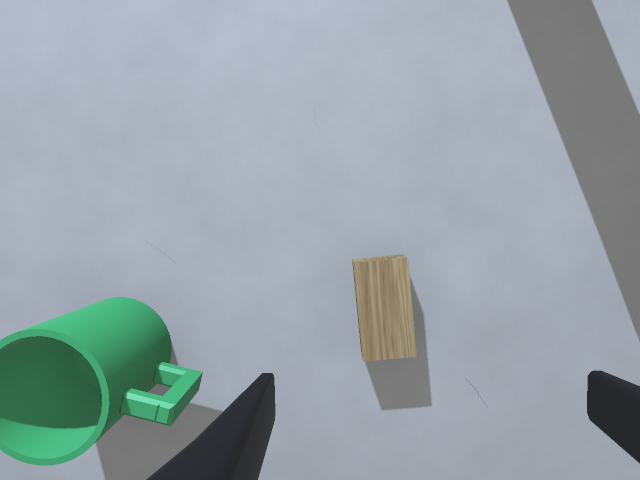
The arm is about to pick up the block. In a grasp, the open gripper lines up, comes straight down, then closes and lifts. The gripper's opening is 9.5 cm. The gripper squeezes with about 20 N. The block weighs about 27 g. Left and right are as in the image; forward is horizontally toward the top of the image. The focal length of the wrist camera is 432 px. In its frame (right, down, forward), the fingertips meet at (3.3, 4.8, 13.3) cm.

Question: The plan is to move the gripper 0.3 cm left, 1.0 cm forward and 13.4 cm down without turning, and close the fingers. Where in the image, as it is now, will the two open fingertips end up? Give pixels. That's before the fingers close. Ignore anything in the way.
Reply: (300, 288) and (455, 286)

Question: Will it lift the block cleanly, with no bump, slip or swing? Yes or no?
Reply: Yes
